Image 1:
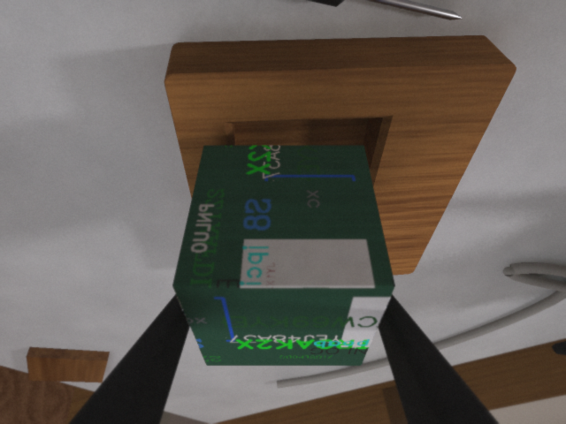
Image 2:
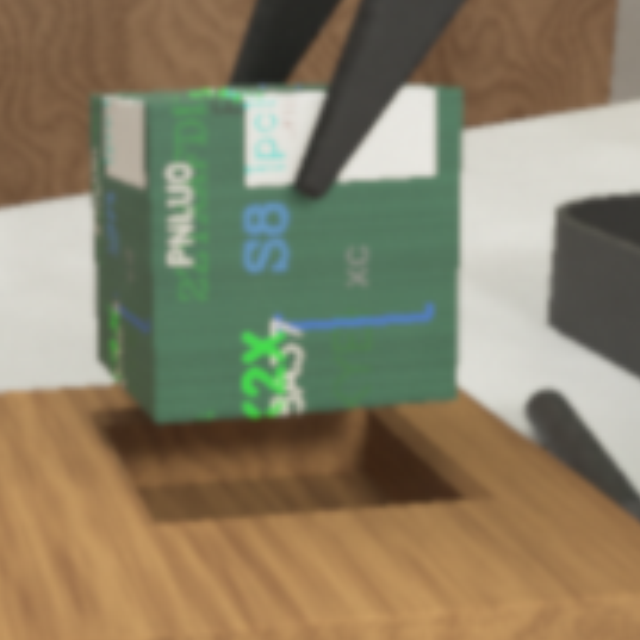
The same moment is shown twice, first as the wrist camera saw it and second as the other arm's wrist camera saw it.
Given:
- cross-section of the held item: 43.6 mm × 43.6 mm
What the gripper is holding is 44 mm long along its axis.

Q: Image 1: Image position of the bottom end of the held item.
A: (283, 199)

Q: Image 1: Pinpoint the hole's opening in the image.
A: (304, 179)

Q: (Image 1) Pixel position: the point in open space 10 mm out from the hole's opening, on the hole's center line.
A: (309, 201)

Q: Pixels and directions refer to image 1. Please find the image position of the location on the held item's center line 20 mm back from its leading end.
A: (283, 251)

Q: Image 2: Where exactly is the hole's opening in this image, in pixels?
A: (273, 450)

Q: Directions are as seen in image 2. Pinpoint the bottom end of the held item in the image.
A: (263, 380)

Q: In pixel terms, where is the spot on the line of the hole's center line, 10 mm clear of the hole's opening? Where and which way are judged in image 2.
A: (274, 387)

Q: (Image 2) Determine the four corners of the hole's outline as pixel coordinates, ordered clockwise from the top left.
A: (101, 413), (367, 395), (476, 494), (158, 518)

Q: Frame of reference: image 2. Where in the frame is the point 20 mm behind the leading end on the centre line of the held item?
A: (262, 251)

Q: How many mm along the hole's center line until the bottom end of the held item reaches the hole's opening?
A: 8.6 mm

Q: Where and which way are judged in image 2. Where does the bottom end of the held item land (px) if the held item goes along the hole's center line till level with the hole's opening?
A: (262, 433)

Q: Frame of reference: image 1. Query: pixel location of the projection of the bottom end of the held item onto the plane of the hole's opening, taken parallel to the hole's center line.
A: (281, 180)

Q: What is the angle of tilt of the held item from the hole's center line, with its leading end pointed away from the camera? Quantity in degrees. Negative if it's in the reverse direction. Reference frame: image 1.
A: +0.8

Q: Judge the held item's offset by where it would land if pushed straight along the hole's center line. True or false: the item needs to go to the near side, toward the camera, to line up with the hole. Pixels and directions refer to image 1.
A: False

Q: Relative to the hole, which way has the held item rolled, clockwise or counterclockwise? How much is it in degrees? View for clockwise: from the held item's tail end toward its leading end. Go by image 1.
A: 1.1° counterclockwise

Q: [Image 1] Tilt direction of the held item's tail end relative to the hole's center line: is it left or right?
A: left

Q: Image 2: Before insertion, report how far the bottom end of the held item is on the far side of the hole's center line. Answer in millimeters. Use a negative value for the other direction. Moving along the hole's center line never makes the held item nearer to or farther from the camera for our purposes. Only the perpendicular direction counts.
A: +7.7
